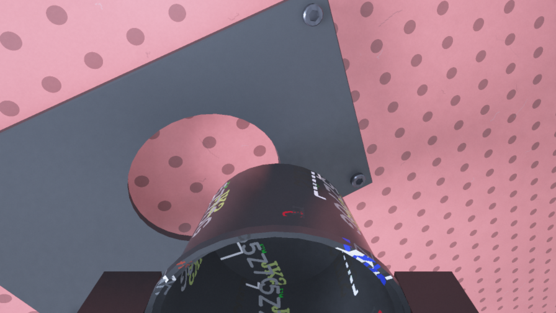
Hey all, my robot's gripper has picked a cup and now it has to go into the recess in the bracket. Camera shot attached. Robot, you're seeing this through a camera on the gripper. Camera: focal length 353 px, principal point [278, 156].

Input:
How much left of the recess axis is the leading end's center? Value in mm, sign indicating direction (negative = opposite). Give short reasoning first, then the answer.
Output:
Leading end at [277, 228], recess at [209, 183]
Gap along the axis ≈ 16.2 mm
Pushed straight in, it lands at [263, 196]
Its miss has a component of 46.3 px right
Scale that way ≈ 3.17 px/mm
Offset = 46.3 / 3.17 = 14.6 mm
Final answer: -14.6
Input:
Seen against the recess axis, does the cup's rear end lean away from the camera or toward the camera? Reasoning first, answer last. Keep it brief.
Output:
If it were straight, the cup would be seen about 46° from end-on
It's seen about 34° from end-on
Its rear end leans 46 - 34 = 12° toward the camera, so its leading end points away from the camera
Final answer: toward
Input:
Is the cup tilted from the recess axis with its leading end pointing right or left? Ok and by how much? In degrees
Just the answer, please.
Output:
right, 15°
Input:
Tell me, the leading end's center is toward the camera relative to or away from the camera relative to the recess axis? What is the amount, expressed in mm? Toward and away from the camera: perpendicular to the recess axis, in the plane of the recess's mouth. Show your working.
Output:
Leading end at [277, 228], recess at [209, 183]
Gap along the axis ≈ 16.2 mm
Pushed straight in, it lands at [263, 196]
Its miss has a component of 30.2 px away from the camera
Scale that way ≈ 2.5 px/mm
Offset = 30.2 / 2.5 = 12.1 mm
Final answer: away, 12.1 mm
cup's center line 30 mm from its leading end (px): [277, 309]
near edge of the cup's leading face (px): [261, 165]
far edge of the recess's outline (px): [230, 234]
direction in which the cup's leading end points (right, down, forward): [0.00, -0.39, 0.92]
